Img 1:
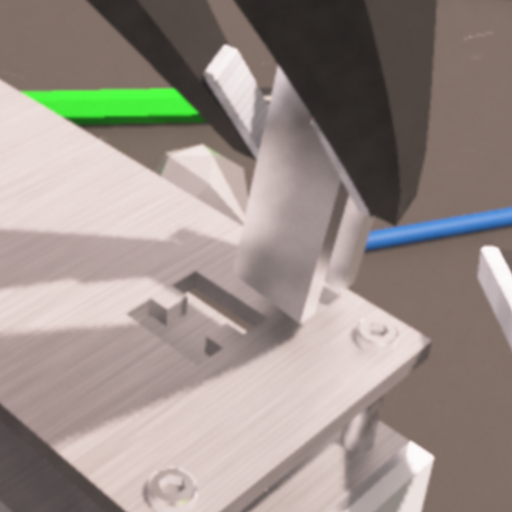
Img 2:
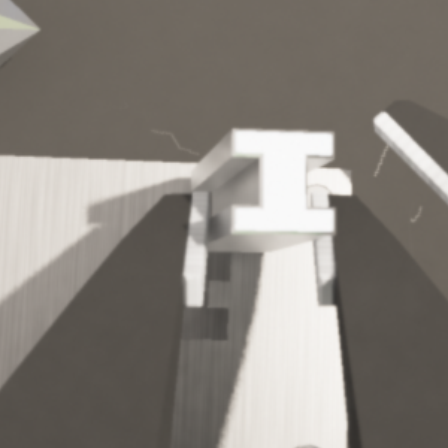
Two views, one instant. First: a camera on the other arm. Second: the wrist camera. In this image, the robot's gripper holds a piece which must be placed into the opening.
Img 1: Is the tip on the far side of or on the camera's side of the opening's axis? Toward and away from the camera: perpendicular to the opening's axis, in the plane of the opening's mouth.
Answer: Far side
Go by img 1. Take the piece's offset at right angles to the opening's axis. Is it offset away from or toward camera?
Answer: Away
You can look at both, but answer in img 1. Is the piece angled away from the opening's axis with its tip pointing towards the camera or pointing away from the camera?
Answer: Away
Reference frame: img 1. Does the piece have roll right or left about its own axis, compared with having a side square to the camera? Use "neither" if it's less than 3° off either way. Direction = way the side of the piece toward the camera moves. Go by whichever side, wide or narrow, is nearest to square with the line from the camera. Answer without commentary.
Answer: Left
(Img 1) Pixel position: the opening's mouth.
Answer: (196, 315)
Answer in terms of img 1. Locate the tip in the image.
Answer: (293, 280)
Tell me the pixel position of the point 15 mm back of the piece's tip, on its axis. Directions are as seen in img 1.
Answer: (314, 201)
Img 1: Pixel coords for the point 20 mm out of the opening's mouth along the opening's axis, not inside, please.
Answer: (203, 199)
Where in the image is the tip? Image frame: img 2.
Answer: (230, 211)
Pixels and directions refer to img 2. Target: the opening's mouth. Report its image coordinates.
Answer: (184, 293)
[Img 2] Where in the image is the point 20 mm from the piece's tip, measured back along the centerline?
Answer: (252, 199)
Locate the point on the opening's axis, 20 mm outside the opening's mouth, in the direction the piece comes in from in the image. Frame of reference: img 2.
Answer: (181, 289)
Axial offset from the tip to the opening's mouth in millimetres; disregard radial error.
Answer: 3.5 mm
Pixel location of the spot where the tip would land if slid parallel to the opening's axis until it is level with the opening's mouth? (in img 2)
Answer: (229, 213)
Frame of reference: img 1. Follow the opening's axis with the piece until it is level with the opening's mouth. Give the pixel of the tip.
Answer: (290, 298)
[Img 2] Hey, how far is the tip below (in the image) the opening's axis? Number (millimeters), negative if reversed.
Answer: -12.3
